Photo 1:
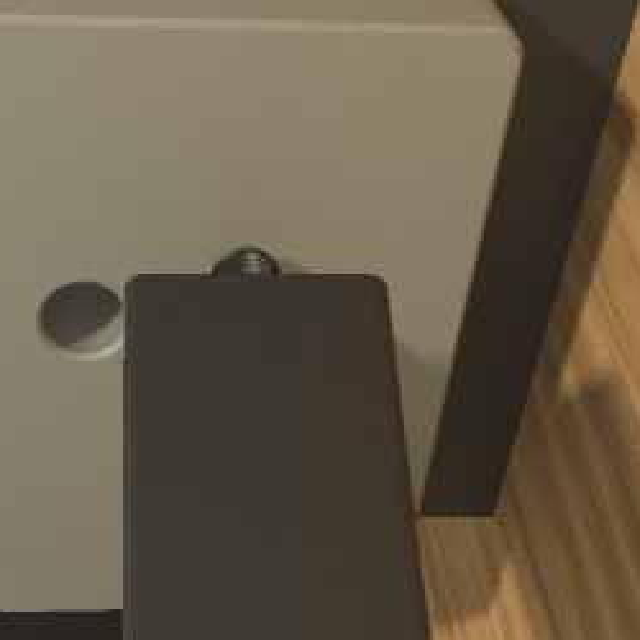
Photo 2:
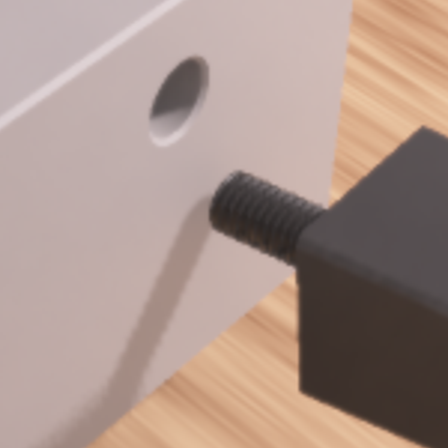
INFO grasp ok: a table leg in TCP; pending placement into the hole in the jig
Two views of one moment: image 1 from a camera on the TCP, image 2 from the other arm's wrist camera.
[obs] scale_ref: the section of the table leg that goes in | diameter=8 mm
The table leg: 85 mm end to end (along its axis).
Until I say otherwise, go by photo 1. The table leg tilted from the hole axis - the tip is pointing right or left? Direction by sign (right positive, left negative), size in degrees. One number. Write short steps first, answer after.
Tip at (245, 277)
50 mm back along its center line: (264, 601)
If it were straight, that would be at (315, 599)
The difference has a component of 50.7 px left
At about 12.17 px/mm, that's 50.7 / 12.17 = 4.2 mm
Its tail end leans asin(4.2 / 50) = 5° that way, so its tip points right
Answer: 5

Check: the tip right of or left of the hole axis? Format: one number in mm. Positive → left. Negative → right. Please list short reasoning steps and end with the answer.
Tip at (245, 277), hole at (84, 321)
Gap along the axis ≈ 2.4 mm
Pushed straight in, it lands at (243, 265)
Its miss has a component of 164.6 px right
Scale that way ≈ 8.88 px/mm
Offset = 164.6 / 8.88 = 18.5 mm
Answer: -18.5

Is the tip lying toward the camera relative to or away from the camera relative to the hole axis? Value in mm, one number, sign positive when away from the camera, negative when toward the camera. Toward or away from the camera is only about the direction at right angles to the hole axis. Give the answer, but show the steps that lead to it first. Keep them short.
Photo 1: tip at (245, 277), hole at (84, 321)
Photo 2: tip at (228, 200), hole at (179, 101)
Let g be the gap along the axis, d the offset away from photo 1's camera, and s the offset to the right in photo 1
s ≈ 18.5 mm
In photo 1 it looks -4.3 mm out along the axis: 0.55 g + 0.83 d - 0.09 s = -4.3
In photo 2 it looks 10.6 mm out along the axis: 0.87 g - 0.3 d + 0.38 s = 10.6
Solving: g = 2.4 mm, d = -4.8 mm
Answer: -4.8

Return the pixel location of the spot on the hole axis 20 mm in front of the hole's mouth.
(89, 430)

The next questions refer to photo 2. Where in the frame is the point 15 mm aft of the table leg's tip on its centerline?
(330, 247)

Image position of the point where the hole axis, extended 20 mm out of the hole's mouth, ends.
(324, 175)

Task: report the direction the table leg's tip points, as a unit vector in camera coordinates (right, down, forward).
[-0.74, -0.44, 0.51]

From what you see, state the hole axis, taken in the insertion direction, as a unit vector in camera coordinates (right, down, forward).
[-0.75, -0.50, 0.45]

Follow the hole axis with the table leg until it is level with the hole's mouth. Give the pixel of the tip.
(212, 192)

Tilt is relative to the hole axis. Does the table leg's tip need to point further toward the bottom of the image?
No

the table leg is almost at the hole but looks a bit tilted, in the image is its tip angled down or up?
its tip is angled down.

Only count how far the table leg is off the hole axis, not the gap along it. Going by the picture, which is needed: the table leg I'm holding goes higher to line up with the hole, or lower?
higher
